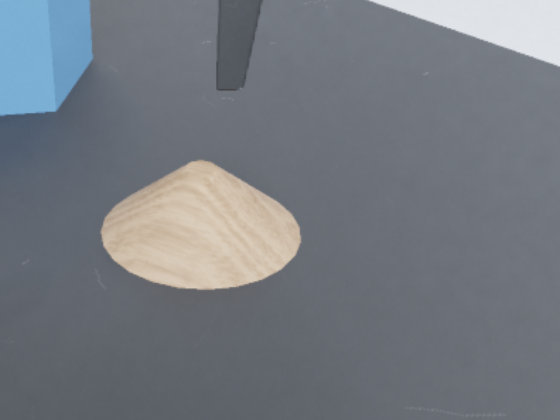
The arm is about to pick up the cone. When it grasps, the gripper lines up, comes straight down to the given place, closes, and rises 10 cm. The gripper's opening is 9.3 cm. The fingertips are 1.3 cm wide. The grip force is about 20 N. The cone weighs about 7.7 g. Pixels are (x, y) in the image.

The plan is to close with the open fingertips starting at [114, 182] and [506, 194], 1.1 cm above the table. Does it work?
No.
